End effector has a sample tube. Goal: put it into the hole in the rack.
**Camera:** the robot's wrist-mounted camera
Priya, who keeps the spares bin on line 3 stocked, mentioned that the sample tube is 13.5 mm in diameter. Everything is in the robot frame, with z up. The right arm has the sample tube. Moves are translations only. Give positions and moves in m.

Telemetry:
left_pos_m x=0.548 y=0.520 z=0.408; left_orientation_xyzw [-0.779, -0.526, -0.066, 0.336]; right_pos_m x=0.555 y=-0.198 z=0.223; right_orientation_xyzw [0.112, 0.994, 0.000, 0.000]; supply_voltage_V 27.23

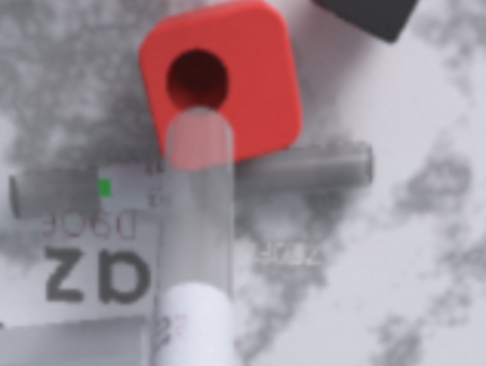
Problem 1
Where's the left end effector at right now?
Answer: x=0.548 y=0.520 z=0.408
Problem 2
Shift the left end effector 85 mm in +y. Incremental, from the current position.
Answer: x=0.000 y=0.085 z=0.000
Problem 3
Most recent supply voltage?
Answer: 27.23 V
